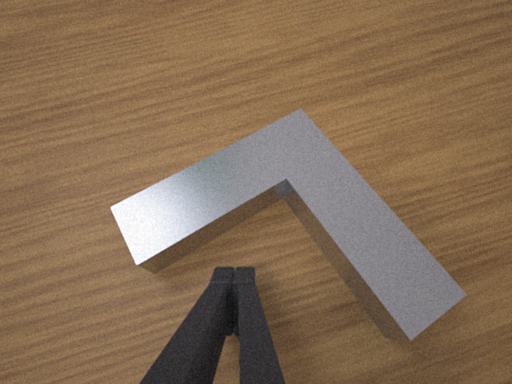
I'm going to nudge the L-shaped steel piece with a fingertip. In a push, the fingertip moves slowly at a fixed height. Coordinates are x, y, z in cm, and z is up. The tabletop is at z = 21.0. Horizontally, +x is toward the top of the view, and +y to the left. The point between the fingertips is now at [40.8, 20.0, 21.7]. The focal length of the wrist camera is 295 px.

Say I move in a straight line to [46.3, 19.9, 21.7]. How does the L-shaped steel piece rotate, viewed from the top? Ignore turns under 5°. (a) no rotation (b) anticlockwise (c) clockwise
c
